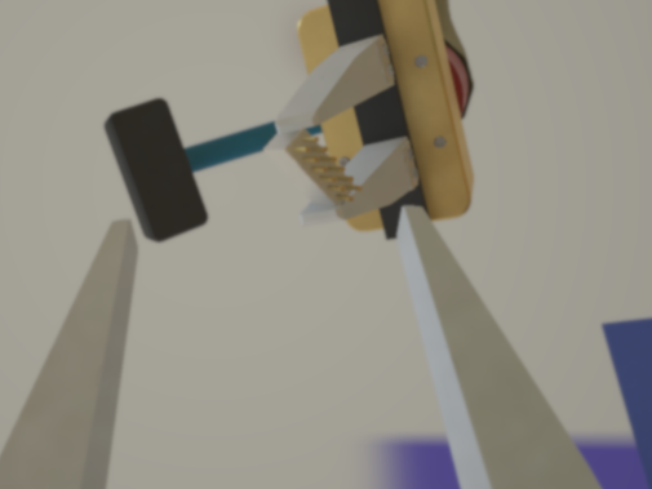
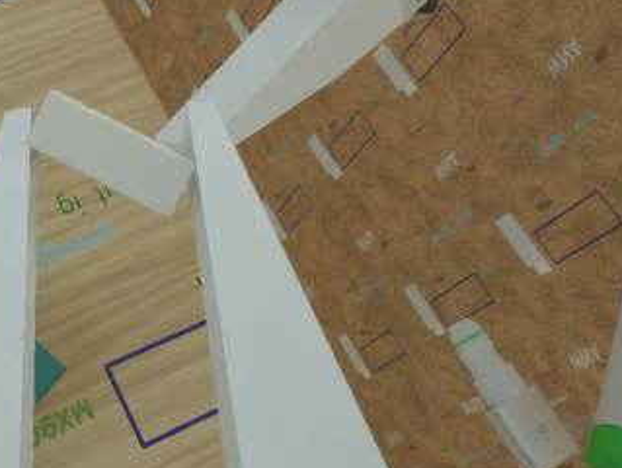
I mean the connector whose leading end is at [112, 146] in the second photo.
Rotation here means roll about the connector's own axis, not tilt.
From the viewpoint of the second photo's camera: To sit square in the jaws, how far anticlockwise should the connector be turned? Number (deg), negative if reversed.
+30
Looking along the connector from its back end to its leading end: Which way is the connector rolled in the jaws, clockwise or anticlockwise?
Clockwise
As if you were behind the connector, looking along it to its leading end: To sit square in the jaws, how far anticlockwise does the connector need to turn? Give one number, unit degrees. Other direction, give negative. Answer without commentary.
+30
